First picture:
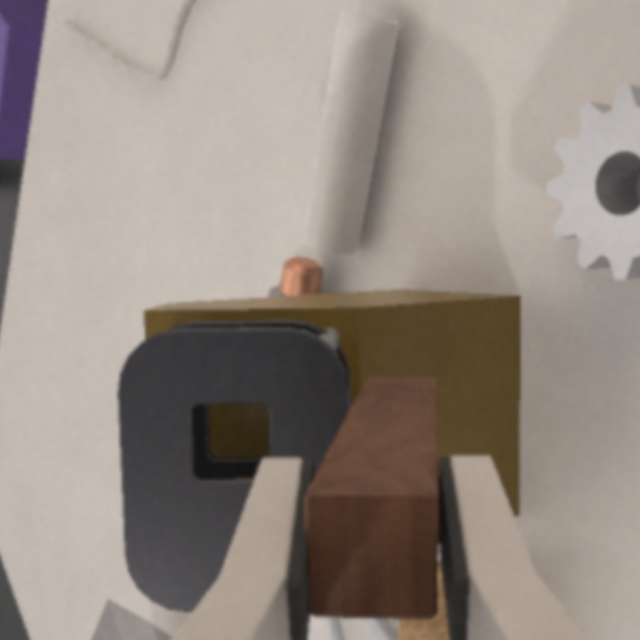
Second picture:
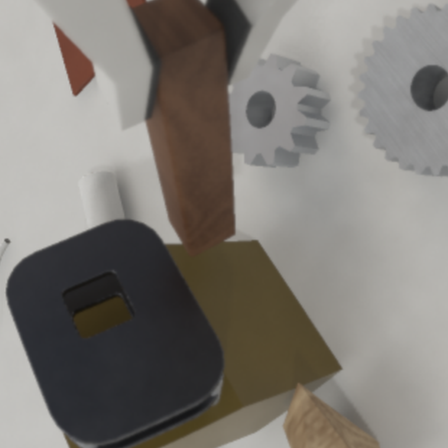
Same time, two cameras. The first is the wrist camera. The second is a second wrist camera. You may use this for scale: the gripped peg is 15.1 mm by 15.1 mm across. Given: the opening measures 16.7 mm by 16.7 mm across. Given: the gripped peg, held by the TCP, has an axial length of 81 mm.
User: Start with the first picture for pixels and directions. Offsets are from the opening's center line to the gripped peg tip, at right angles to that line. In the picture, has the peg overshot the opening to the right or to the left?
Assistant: It has overshot to the right.
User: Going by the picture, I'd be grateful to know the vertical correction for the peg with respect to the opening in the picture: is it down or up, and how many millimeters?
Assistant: Down, 7 mm
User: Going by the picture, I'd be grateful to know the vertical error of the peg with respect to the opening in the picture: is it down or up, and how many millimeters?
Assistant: Up, 7 mm
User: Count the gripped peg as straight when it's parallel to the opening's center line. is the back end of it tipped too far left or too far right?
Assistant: left
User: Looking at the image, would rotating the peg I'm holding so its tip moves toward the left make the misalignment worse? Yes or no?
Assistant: No
